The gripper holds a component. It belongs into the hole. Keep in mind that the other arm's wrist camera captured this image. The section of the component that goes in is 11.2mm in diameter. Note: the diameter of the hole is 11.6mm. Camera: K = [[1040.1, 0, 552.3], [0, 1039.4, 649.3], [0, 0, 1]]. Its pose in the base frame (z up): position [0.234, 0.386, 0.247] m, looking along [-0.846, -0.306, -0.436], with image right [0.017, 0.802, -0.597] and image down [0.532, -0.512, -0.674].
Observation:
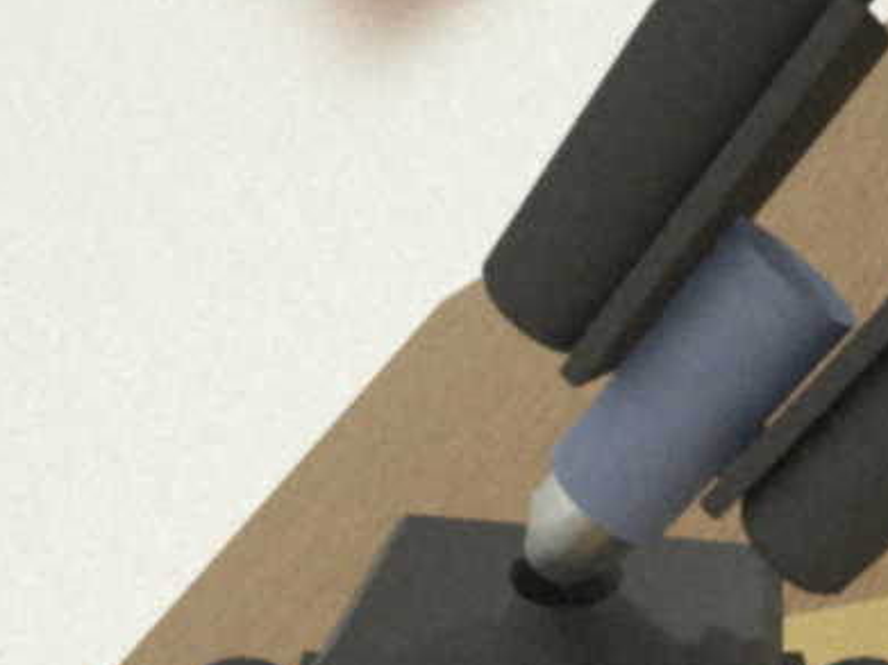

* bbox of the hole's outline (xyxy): [509, 546, 620, 606]

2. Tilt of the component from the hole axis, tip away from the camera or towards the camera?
away

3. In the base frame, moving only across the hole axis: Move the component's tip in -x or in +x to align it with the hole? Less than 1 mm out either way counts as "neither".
-x
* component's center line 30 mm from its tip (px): x=746, y=331

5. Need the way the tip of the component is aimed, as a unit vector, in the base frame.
[-0.14, -0.94, -0.31]
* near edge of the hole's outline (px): x=565, y=606
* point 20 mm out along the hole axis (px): x=566, y=395

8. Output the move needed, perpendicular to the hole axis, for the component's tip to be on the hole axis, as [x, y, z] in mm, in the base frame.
[-1.9, 1.4, -0.9]
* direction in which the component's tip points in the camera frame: [-0.57, 0.62, 0.54]
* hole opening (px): x=564, y=575
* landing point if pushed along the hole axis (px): x=549, y=585
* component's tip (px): x=549, y=562

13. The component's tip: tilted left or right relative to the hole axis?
left

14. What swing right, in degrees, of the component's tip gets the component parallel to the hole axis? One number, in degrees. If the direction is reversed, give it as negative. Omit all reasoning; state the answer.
35

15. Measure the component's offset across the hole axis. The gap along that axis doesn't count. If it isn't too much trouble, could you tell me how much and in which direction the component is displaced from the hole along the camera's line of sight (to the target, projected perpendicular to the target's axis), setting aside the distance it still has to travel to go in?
2.0 mm toward the camera
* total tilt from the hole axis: 35°
